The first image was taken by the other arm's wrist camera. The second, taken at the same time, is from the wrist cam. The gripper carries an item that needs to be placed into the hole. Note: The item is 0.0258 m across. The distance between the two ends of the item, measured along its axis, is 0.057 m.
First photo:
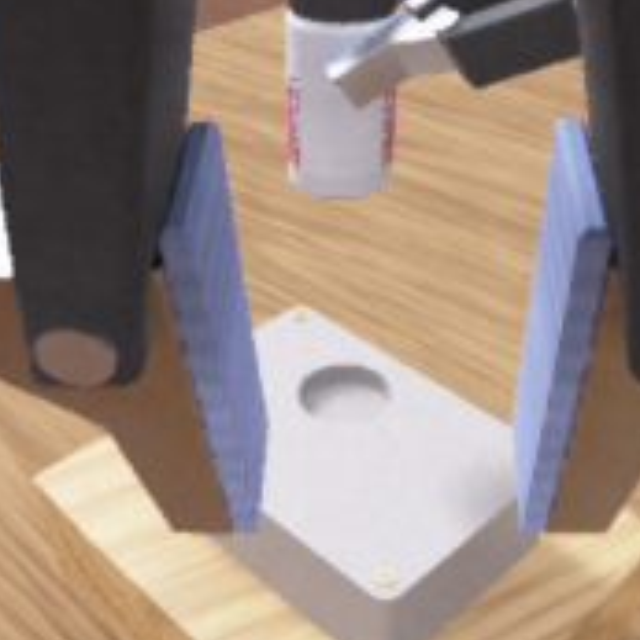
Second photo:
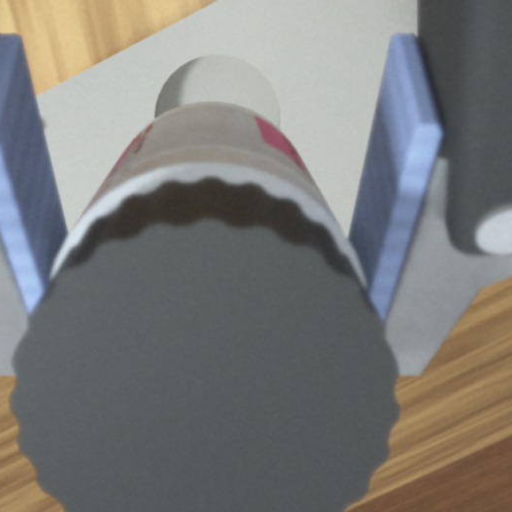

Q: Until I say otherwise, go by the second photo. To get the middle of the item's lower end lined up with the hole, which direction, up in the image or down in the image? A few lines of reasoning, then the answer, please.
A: Leading end at (211, 197), hole at (217, 119)
Gap along the axis ≈ 69.6 mm
Pushed straight in, it lands at (219, 124)
Its miss has a component of 4.2 px down in the image
Scale that way ≈ 4.58 px/mm
Offset = 4.2 / 4.58 = 0.9 mm
Answer: up
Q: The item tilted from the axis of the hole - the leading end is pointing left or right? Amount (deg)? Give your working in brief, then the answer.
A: Leading end at (211, 197)
50 mm back along its center line: (206, 362)
If it were straight, that would be at (191, 362)
The difference has a component of 14.7 px right
At about 14.12 px/mm, that's 14.7 / 14.12 = 1.0 mm
Its tail end leans asin(1.0 / 50) = 1° that way, so its leading end points left
Answer: left, 1°
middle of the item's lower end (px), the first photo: (340, 178)
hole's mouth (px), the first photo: (344, 392)
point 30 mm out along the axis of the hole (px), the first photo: (344, 307)
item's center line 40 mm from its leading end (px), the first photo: (342, 26)
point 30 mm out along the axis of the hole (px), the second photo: (214, 142)
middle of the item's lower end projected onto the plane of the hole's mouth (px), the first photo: (342, 394)
